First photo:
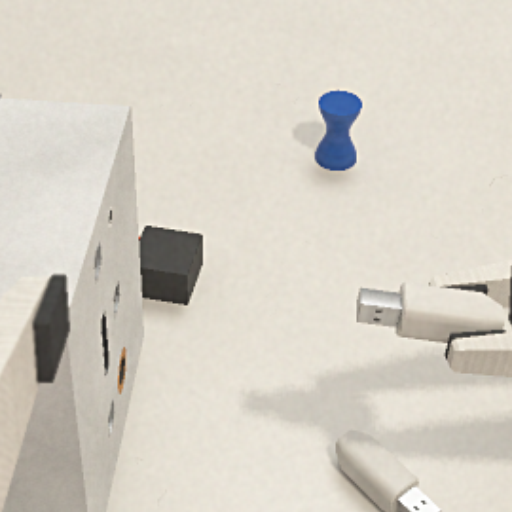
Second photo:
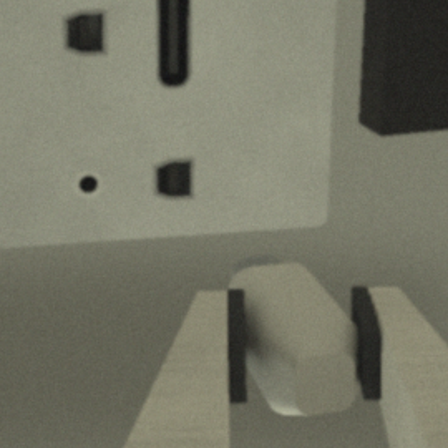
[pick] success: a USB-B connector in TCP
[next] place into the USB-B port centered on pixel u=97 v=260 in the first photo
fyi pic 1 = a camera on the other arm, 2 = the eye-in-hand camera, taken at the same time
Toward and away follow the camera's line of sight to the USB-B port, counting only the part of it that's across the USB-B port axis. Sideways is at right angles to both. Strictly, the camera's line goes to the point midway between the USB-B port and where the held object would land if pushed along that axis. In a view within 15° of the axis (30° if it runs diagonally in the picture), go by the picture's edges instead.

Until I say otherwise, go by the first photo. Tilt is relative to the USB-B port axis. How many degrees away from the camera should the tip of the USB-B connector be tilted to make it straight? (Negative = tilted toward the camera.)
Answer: 4°
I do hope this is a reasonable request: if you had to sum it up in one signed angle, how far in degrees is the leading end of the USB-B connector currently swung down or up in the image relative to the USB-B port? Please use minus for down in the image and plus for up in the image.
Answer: +4°
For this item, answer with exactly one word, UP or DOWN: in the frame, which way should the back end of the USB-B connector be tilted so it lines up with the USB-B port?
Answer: UP
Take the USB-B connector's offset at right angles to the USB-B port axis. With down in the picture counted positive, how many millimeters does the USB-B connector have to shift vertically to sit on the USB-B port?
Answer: -6.8 mm
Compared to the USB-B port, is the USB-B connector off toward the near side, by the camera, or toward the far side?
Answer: Toward the far side, 5.7 mm.
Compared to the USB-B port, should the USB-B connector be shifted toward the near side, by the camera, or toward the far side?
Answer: Toward the near side, 5.7 mm.
